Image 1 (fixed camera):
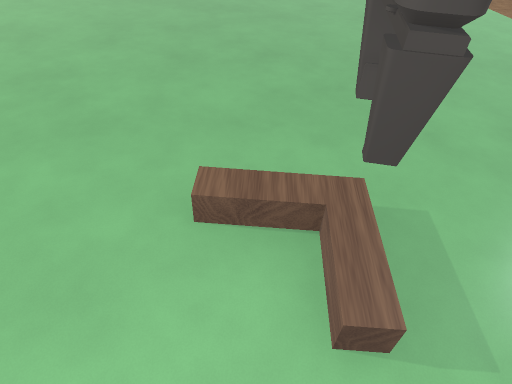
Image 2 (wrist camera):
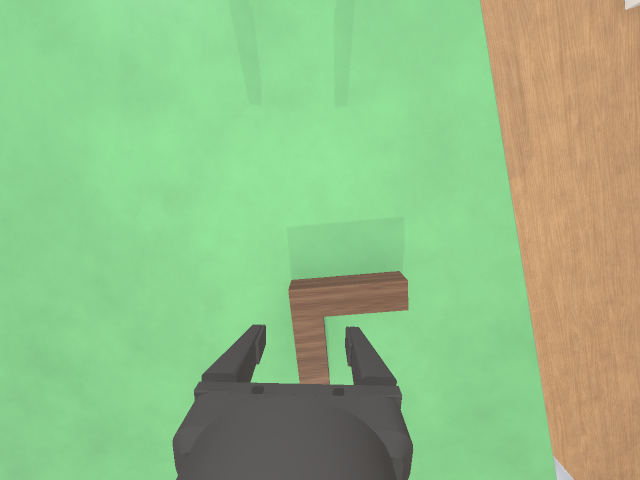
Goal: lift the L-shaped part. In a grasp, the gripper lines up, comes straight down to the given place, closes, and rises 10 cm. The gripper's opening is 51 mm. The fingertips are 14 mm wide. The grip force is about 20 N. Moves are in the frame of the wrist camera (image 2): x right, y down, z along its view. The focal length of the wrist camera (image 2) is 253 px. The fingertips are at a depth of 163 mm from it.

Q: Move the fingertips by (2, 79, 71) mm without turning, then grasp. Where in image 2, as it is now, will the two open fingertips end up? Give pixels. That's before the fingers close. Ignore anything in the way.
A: (284, 391) and (339, 392)

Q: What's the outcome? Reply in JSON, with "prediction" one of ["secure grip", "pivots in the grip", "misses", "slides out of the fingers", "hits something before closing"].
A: {"prediction": "secure grip"}

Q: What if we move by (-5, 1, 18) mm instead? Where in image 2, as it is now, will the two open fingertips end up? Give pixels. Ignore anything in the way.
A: (265, 326) and (336, 328)

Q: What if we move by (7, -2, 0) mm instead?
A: (277, 330) and (356, 332)
